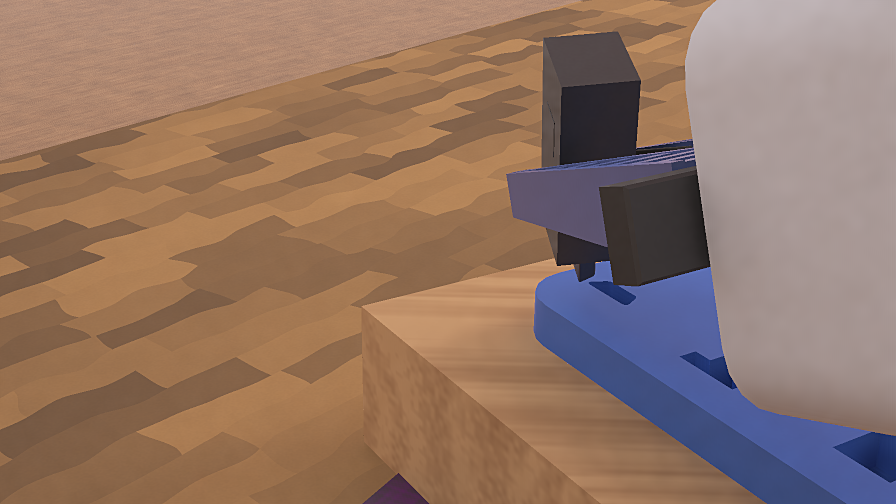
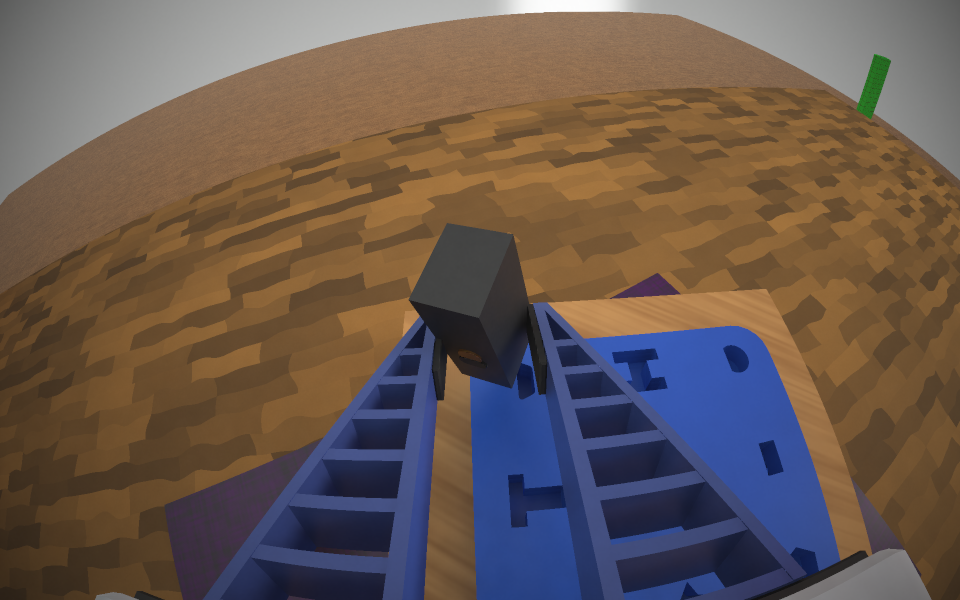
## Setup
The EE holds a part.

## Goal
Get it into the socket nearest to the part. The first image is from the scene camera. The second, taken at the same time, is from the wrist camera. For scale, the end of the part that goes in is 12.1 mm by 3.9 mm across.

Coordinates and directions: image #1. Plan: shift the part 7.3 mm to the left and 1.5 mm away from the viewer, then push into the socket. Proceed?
Not yet. That move goes the wrong way. Tilt the part's upper end 15 degrees away from the viewer, pivoting on its leading end. Turn it 25 degrees anticlockwise, as seen from its upper end. Shift the part 7.3 mm to the right and 1.5 mm away from the viewer. Then slide it straight in.
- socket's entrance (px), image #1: (614, 291)
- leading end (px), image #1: (582, 264)
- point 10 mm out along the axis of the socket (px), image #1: (617, 249)
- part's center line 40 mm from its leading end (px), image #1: (588, 103)
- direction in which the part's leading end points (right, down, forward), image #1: [0.03, 0.79, 0.62]
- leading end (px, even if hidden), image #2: (503, 360)
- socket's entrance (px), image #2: (525, 380)
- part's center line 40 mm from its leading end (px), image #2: (472, 292)
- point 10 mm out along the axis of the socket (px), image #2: (526, 362)
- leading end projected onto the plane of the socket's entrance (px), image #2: (503, 372)
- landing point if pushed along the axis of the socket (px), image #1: (580, 292)
